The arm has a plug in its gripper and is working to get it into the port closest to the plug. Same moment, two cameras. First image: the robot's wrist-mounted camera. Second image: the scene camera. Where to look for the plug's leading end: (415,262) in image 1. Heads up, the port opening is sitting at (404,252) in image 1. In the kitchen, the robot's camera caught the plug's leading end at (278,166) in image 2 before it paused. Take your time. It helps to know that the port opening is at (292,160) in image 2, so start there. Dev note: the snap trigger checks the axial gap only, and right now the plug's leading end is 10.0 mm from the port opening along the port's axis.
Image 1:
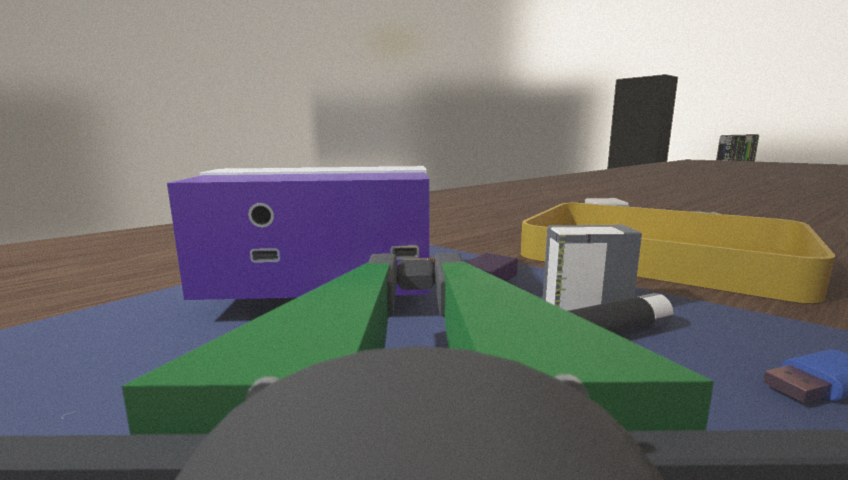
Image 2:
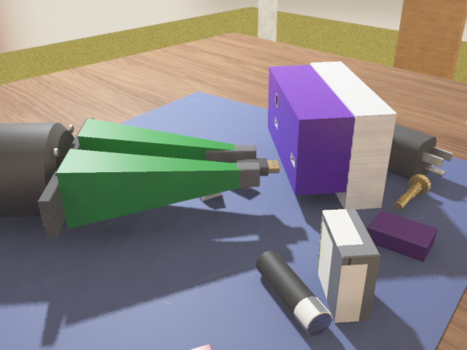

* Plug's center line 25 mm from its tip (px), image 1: (415,281)
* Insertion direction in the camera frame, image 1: [-0.04, -0.24, 0.97]
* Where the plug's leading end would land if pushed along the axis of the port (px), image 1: (414,256)
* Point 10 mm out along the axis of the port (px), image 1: (405,258)

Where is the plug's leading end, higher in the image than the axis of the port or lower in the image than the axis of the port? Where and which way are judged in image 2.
Lower

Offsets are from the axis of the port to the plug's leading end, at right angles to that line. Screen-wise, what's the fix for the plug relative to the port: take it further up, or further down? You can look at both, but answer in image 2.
Take it further up on the screen.

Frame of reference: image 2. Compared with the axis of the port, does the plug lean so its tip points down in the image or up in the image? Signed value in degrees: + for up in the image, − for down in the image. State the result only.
-2
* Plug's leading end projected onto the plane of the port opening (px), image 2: (294,165)
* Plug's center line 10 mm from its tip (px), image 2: (262,167)
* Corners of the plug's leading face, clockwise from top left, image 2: (277,159), (279,167), (279,173), (277,165)
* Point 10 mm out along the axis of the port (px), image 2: (277,160)
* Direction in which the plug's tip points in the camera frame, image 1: [0.00, -0.22, 0.98]

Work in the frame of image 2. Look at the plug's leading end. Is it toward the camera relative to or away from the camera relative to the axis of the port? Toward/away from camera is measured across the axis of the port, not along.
Toward

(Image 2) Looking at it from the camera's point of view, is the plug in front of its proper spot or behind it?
front

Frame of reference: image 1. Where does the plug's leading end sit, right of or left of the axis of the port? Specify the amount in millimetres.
Right, 4 mm
